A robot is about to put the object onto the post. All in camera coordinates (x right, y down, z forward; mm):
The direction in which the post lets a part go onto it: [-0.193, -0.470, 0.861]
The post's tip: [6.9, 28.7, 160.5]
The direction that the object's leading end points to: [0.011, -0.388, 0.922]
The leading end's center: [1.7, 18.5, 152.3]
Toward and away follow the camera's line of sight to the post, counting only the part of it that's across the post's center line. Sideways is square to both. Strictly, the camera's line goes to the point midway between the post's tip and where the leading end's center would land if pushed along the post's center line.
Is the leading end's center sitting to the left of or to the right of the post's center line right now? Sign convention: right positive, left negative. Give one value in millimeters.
-1.6
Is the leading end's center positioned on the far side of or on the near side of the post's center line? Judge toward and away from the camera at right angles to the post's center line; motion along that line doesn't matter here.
Near side
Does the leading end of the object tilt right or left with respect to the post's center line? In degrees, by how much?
10° right
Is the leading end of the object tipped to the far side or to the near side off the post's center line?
Far side
